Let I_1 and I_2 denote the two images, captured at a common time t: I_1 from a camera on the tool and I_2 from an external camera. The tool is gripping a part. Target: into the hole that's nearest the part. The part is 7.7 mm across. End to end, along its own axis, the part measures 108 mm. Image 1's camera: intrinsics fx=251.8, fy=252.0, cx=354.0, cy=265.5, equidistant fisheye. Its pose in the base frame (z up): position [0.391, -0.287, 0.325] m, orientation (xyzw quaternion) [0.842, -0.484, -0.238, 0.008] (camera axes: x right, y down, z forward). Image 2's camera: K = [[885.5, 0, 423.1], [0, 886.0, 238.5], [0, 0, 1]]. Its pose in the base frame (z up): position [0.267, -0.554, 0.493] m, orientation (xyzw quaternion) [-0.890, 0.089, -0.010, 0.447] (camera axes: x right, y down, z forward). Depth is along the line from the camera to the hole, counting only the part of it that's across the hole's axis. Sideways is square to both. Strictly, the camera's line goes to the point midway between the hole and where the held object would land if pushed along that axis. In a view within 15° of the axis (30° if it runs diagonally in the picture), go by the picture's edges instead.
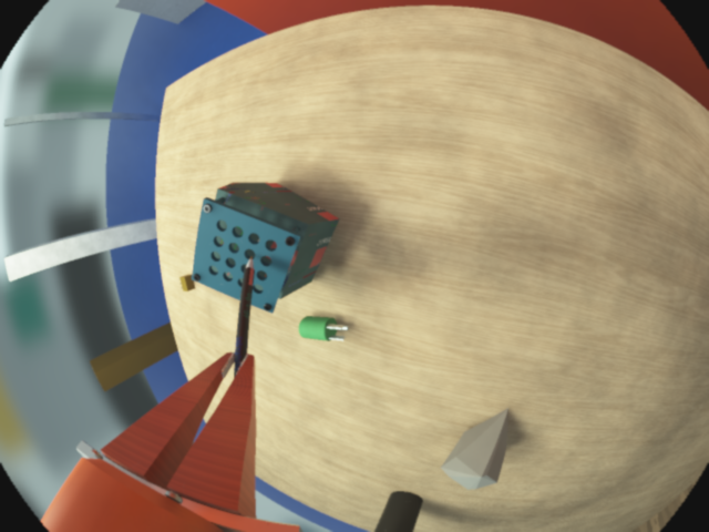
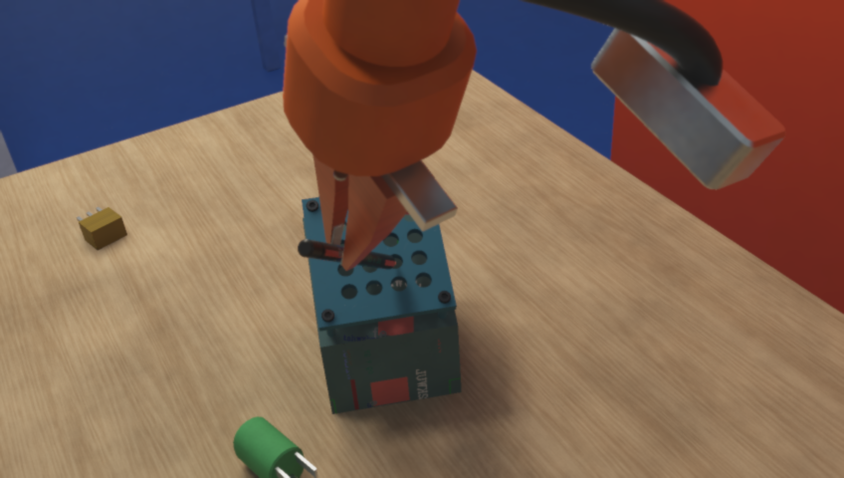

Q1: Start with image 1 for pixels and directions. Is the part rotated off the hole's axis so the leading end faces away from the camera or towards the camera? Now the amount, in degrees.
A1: Towards, 18°
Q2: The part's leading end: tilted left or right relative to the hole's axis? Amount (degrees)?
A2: Left, 23°
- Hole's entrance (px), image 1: (249, 254)
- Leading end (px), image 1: (251, 256)
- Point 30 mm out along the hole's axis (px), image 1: (233, 274)
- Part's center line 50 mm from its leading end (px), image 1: (243, 322)
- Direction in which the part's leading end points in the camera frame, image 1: [-0.11, -0.82, 0.56]
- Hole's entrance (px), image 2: (394, 261)
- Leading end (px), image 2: (396, 263)
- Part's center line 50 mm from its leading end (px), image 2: (359, 257)
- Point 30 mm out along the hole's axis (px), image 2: (394, 236)
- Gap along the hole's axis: 2.1 mm
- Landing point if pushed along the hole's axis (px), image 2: (396, 265)
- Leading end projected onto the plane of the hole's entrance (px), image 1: (252, 255)
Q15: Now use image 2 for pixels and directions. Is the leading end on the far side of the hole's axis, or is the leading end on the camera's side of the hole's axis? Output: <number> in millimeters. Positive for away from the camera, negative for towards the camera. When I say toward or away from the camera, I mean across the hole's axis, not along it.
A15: -2.3
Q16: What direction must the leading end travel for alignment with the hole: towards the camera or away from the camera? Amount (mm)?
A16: Away, 2.3 mm
